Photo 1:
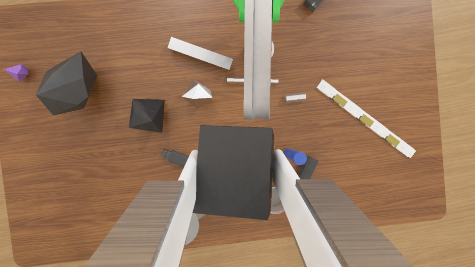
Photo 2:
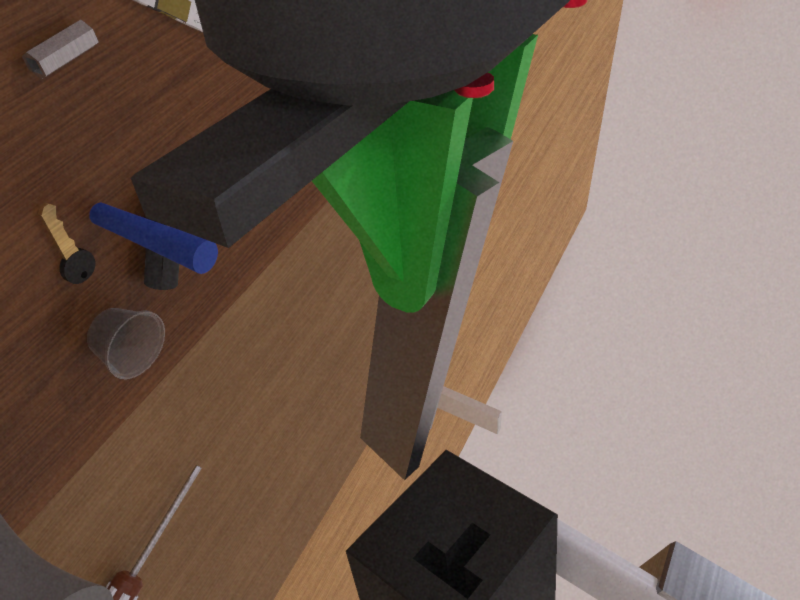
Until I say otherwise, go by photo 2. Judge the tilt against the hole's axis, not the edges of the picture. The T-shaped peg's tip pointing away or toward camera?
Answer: away
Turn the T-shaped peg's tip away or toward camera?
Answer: toward
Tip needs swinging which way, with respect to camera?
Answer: Toward the camera.
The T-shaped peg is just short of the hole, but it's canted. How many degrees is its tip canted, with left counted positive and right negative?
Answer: +12°
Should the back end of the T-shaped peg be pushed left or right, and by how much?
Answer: Left, 12°
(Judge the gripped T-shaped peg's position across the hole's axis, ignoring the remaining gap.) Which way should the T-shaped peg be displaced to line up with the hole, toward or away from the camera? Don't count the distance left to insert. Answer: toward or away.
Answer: toward
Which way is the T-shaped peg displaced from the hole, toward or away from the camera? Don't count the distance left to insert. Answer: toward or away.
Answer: away
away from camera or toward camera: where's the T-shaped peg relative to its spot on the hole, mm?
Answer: away from camera, 27.8 mm
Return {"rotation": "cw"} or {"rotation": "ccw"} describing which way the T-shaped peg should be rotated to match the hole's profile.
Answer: {"rotation": "ccw"}
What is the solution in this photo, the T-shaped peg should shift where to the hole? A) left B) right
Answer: B
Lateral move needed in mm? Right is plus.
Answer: 10.5 mm
